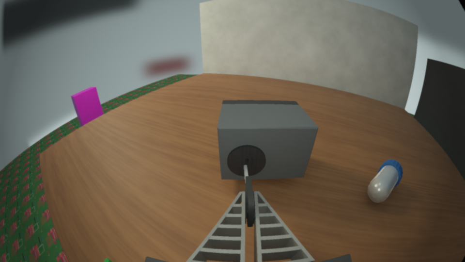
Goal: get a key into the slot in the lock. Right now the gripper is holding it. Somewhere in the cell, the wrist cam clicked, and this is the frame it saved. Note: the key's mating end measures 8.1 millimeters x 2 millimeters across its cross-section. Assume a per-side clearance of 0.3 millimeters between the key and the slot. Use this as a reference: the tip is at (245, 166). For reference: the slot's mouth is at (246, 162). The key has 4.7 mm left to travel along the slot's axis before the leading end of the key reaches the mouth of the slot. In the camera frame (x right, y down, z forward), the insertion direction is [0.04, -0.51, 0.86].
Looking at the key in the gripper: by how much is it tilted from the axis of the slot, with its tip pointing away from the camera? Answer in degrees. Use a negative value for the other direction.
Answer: 4

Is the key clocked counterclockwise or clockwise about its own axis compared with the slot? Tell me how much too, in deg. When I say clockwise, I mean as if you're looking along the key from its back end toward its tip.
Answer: Unclear from this view: probably between 25 degrees clockwise and 5 degrees counterclockwise. I'd look again from closer, or from another side.

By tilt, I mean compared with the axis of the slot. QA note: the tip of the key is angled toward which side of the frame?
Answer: Left

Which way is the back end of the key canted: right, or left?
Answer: It's canted right.

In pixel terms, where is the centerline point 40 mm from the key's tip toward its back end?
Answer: (249, 208)

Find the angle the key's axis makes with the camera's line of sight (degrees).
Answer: 38 degrees

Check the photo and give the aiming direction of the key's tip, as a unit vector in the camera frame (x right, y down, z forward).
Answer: [0.01, -0.44, 0.90]

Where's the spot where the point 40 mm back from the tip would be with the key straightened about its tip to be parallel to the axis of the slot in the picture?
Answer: (247, 211)

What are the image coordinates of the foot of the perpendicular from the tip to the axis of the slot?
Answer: (246, 166)

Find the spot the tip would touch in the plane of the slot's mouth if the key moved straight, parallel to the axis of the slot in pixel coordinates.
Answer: (244, 162)
